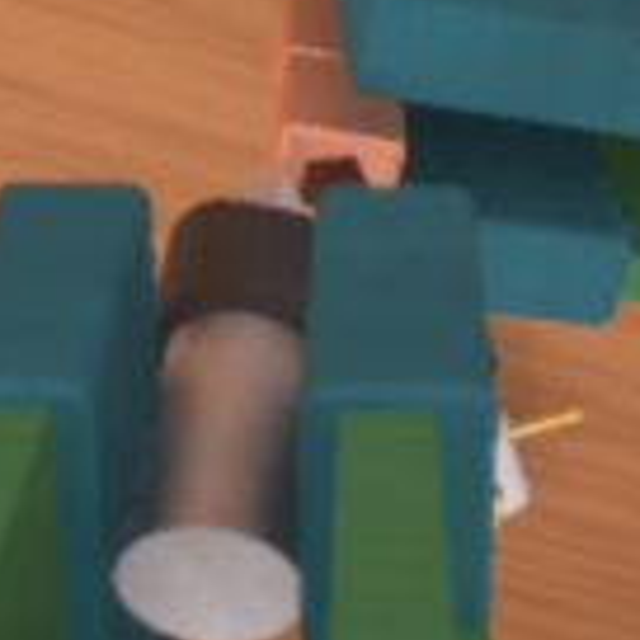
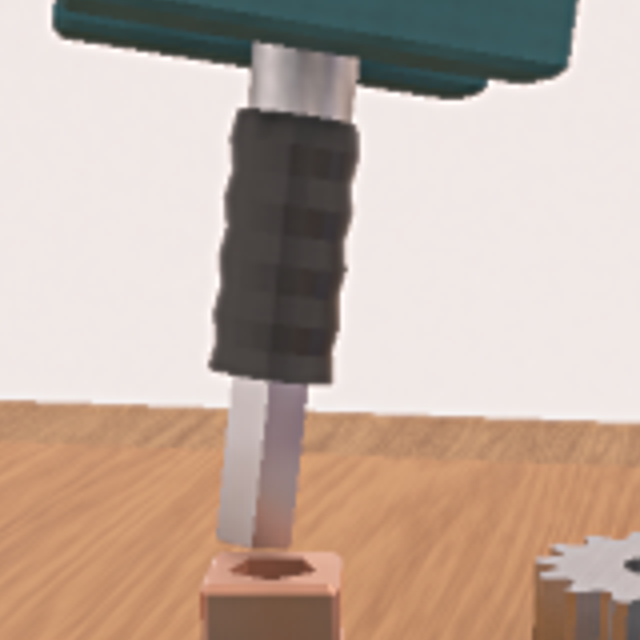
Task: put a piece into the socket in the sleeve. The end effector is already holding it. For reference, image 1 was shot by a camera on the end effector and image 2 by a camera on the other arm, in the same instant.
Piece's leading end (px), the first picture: [266, 198]
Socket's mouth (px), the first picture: [334, 187]
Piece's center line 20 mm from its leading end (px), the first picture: [247, 331]
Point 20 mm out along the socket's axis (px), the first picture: [341, 362]
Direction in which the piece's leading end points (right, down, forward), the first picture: [0.01, -0.41, 0.91]
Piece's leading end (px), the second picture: [253, 543]
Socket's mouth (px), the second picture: [273, 568]
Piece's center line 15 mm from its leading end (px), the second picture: [281, 284]
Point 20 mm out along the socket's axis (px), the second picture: [263, 202]
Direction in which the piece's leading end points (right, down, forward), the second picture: [-0.13, 0.95, 0.29]
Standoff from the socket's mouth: 0 mm
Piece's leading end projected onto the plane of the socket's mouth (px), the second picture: [254, 550]
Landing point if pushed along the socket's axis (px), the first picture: [266, 195]

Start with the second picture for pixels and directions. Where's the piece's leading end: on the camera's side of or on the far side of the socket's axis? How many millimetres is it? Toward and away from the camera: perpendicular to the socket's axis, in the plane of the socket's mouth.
4 mm to the far side

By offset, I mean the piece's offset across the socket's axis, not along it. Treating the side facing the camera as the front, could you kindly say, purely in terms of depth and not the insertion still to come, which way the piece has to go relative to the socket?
Toward the front

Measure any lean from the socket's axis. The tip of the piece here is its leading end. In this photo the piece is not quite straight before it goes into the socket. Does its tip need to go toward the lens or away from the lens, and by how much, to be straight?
Away from the lens, 3°

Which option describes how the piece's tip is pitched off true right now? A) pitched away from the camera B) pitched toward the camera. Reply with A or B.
B

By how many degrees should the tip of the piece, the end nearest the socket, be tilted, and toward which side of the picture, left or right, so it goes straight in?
8° to the right

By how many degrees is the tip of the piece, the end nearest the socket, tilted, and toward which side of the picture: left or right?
8° to the left

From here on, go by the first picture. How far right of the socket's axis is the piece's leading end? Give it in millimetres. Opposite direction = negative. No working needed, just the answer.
-4

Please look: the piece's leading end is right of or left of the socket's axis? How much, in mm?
4 mm left
